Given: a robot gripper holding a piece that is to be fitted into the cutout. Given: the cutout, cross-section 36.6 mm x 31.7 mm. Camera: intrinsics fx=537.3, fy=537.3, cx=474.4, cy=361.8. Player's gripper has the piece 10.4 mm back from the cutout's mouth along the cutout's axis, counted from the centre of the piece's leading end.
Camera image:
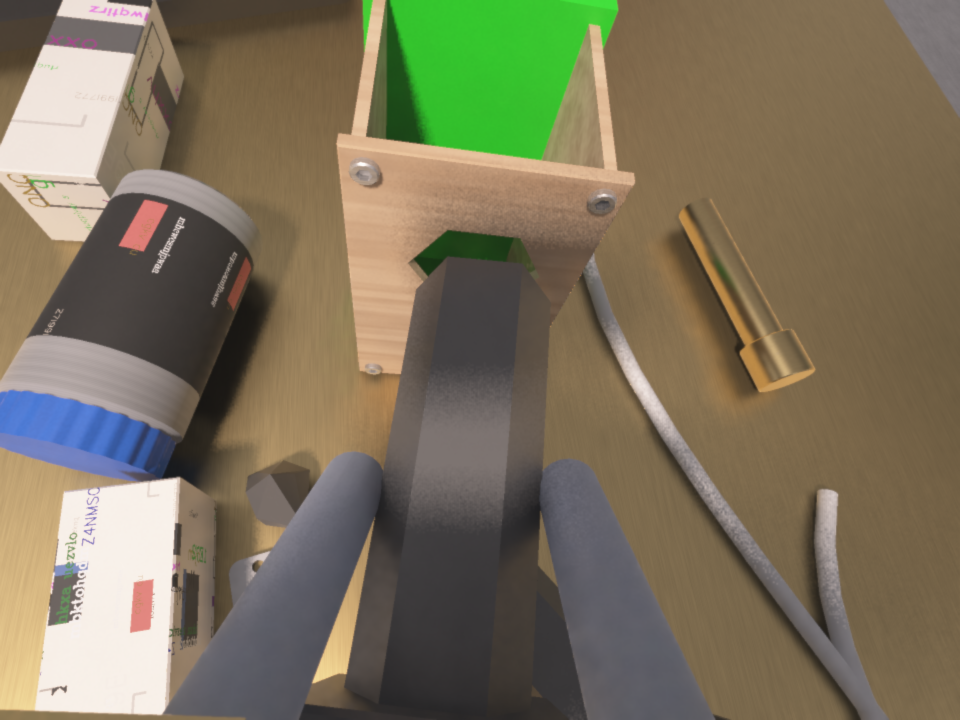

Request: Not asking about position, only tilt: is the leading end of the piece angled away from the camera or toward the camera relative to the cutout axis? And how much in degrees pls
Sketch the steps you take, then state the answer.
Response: If it were straight, the piece would be seen about 58° from end-on
It's seen about 57° from end-on
Its rear end leans 58 - 57 = 1° toward the camera, so its leading end points away from the camera
Answer: away, 1 degree
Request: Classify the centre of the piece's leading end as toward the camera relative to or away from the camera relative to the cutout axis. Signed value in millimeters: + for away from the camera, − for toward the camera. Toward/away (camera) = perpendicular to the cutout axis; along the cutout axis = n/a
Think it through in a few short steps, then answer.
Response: Leading end at [483, 295], cutout at [474, 270]
Gap along the axis ≈ 10.4 mm
Pushed straight in, it lands at [483, 262]
Its miss has a component of 7.8 px toward the camera
Scale that way ≈ 2.15 px/mm
Offset = 7.8 / 2.15 = 3.6 mm
Answer: -3.6
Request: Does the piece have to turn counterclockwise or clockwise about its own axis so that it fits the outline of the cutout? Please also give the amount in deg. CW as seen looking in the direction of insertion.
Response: clockwise, 8 degrees
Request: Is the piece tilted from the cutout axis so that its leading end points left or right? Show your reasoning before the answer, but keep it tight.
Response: Leading end at [483, 295]
50 mm back along its center line: [461, 487]
If it were straight, that would be at [480, 489]
The difference has a component of 19.0 px left
At about 4.55 px/mm, that's 19.0 / 4.55 = 4.2 mm
Its rear end leans asin(4.2 / 50) = 5° that way, so its leading end points right
Answer: right
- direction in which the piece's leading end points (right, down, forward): [0.10, -0.89, 0.44]
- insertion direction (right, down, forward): [0.02, -0.91, 0.42]
